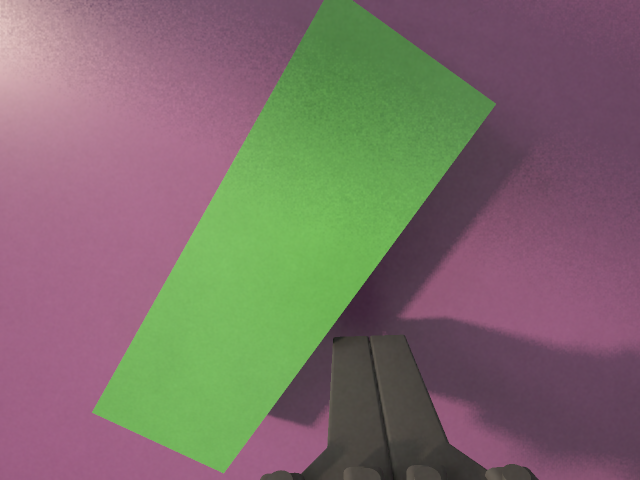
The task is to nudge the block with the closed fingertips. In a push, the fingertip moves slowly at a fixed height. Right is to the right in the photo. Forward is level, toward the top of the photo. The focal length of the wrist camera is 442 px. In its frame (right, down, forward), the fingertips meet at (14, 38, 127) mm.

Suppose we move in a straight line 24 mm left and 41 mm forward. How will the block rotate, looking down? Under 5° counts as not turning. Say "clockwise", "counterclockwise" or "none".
counterclockwise

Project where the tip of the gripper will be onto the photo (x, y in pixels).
(281, 238)

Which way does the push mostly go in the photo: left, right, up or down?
up

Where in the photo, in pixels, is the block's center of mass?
(272, 257)

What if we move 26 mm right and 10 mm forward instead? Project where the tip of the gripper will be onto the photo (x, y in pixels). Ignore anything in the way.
(464, 343)

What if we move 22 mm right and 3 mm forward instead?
(445, 363)

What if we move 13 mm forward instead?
(371, 332)
